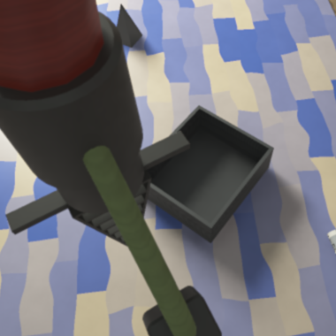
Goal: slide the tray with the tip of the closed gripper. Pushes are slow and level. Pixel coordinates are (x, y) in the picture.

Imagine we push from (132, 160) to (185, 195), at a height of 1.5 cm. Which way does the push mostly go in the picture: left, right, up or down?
right

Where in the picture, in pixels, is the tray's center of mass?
(204, 173)

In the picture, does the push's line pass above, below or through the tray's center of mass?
Below it

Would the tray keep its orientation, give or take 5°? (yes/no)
no
